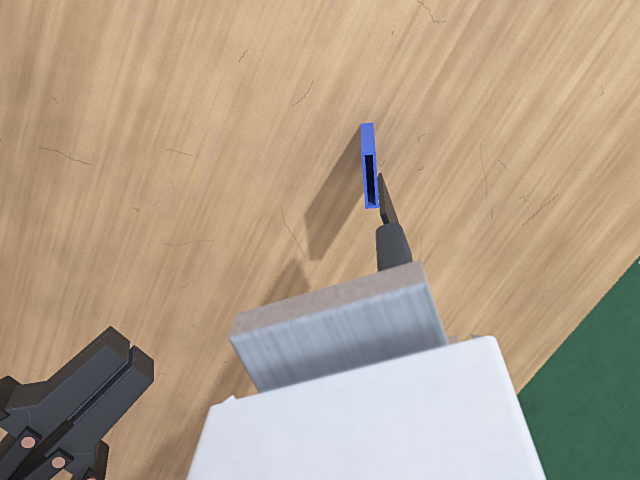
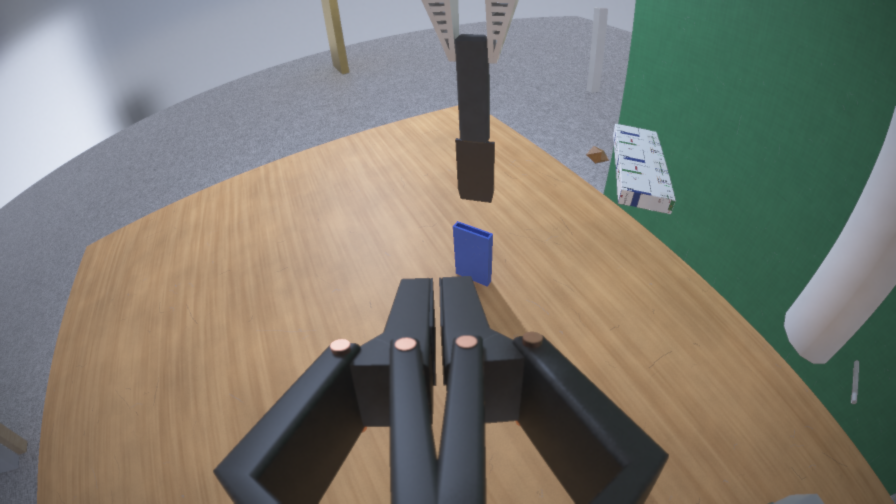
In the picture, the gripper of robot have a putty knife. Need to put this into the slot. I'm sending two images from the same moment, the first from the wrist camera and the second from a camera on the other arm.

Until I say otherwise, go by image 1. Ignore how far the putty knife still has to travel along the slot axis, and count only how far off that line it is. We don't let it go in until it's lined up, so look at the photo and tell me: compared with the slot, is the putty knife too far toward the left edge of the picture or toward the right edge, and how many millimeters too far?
Toward the right edge, 7 mm

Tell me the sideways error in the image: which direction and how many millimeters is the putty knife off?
Right, 7 mm

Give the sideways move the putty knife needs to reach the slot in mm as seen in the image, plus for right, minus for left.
-7 mm

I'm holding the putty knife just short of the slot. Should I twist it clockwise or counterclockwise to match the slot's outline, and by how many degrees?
Clockwise, 16 degrees.

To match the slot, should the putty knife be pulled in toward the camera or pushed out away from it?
Pushed out

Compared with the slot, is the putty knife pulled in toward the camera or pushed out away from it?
Pulled in

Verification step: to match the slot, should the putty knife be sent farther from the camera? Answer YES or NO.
YES
